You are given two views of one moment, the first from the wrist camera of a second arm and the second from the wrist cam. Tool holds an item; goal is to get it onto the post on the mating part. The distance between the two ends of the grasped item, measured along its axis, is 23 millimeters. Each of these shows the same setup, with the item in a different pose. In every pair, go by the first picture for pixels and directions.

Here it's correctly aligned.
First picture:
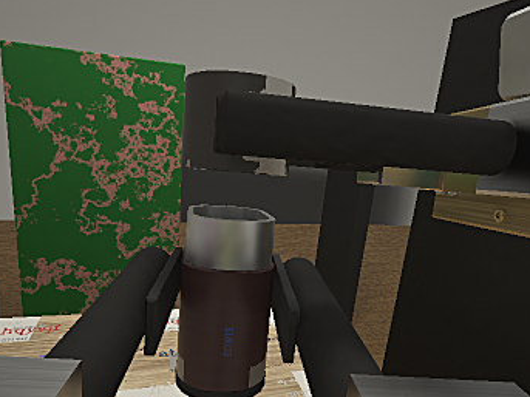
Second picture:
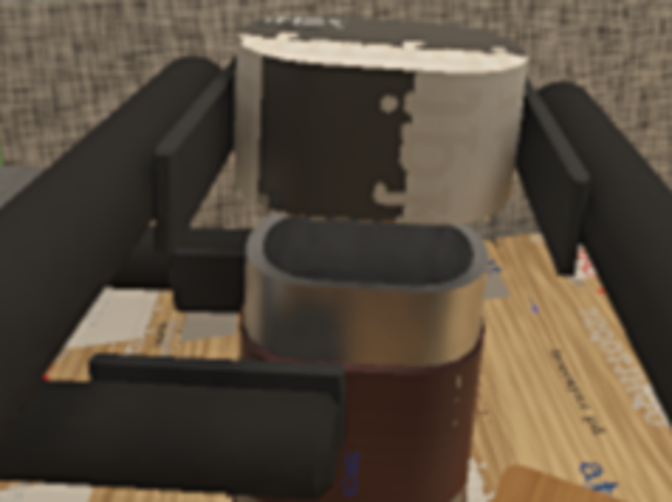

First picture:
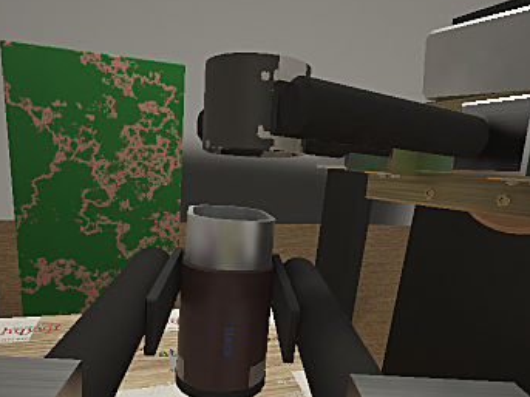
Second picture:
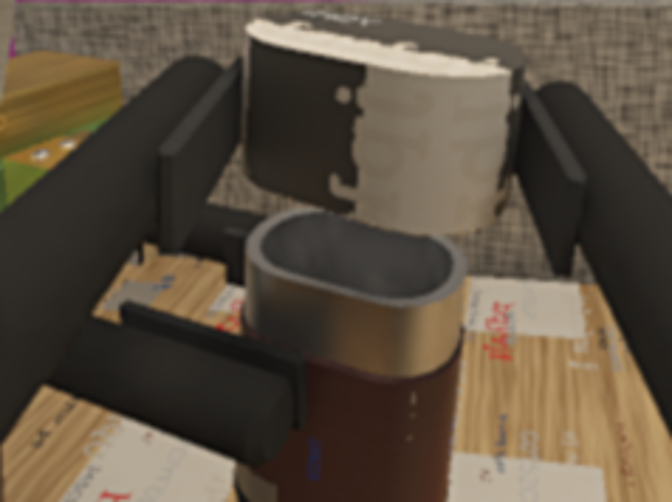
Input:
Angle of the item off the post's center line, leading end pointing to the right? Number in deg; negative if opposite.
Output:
1

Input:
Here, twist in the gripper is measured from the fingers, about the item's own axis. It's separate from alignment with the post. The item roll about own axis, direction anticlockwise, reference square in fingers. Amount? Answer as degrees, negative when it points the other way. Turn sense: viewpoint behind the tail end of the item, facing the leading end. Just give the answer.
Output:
-25
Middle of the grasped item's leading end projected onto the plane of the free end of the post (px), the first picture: [248, 211]
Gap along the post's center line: 17.7 mm
